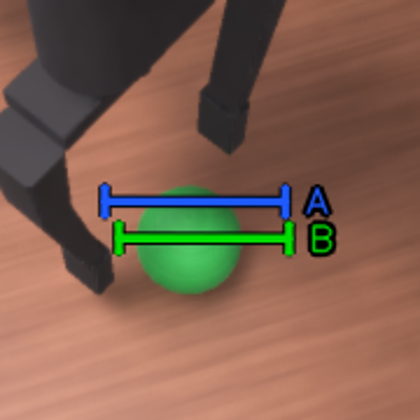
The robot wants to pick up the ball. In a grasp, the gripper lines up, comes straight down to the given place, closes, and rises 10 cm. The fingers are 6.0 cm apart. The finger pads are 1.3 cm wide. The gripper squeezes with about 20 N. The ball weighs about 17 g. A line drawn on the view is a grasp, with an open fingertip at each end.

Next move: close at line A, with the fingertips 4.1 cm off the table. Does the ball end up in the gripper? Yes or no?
No
